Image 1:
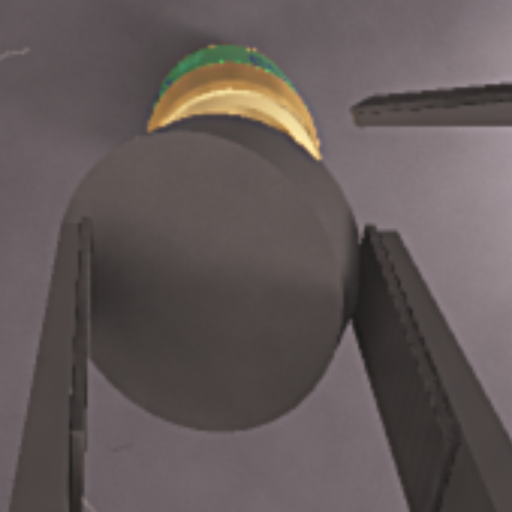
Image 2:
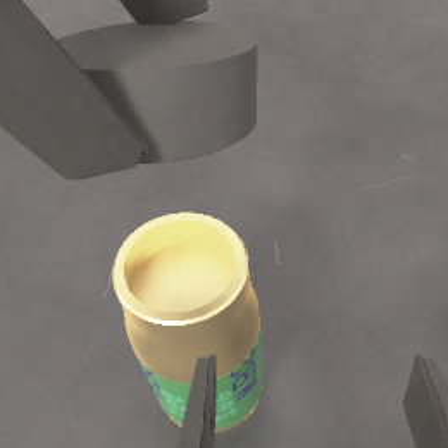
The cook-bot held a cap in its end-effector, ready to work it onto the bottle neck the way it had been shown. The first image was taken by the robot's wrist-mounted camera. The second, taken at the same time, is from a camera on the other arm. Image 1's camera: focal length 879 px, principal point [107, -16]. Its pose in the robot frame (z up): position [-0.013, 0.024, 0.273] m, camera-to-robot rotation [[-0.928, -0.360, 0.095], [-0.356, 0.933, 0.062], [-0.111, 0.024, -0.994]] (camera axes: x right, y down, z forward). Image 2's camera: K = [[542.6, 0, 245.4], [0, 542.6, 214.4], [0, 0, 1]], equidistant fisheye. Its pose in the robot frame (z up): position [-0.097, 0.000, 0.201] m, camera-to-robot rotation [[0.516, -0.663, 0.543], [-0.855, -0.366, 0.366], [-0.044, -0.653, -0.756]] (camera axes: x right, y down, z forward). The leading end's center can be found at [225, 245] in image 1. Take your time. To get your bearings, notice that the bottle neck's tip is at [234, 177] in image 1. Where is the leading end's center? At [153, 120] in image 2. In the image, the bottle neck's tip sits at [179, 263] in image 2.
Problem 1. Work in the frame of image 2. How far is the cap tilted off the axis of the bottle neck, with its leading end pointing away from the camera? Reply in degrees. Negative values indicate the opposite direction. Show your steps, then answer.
If it were straight, the cap would be seen about 52° from end-on
It's seen about 69° from end-on
Its back end leans 69 - 52 = 17° away from the camera, so its leading end points towards the camera
So: -17
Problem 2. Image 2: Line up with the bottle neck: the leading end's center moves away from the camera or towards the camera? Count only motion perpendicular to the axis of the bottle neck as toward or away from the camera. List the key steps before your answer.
Image 2: leading end at [153, 120], bottle neck at [179, 263]
Image 1: leading end at [225, 245], bottle neck at [234, 177]
Let g be the gap along the axis, d the offset away from image 2's camera, and s the offset to the right in image 2
s ≈ 1.4 mm
In image 2 it looks 30.6 mm out along the axis: 0.6 g + 0.8 d - 0.01 s = 30.6
In image 1 it looks -3.0 mm across the axis (right is positive): -0.96 d - 0.29 s = -3.0
Solving: g = 47.4 mm, d = 2.7 mm
So: Towards
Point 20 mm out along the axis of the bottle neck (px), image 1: [237, 202]
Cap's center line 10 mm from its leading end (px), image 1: [205, 265]
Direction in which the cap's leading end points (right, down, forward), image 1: [0.42, -0.02, 0.91]
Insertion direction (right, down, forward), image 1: [0.11, -0.02, 0.99]
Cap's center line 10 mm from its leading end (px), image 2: [150, 74]
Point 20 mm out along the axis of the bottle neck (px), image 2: [167, 215]
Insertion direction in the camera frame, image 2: [0.04, 0.65, 0.76]
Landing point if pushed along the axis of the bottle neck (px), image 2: [182, 254]
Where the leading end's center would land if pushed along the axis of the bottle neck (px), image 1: [220, 175]
